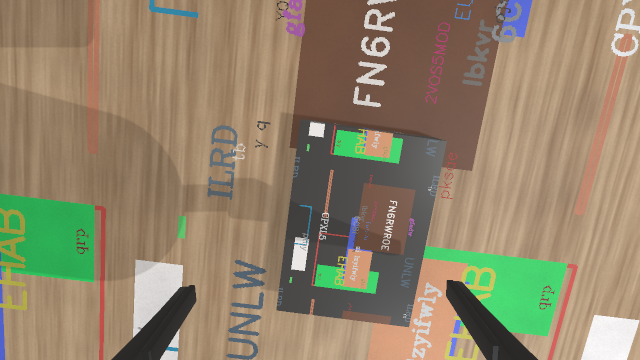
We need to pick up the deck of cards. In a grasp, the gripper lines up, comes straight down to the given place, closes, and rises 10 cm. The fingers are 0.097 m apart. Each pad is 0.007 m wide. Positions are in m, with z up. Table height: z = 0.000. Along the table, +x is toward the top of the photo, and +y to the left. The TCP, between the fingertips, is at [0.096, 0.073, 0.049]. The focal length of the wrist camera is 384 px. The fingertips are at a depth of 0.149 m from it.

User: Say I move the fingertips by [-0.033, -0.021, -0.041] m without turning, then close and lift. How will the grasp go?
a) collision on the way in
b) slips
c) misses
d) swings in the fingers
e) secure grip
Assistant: b

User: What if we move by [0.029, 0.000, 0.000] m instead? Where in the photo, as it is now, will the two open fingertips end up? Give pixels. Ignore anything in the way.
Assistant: [191, 222] and [450, 217]

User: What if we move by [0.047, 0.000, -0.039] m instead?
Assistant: [216, 158] and [425, 154]
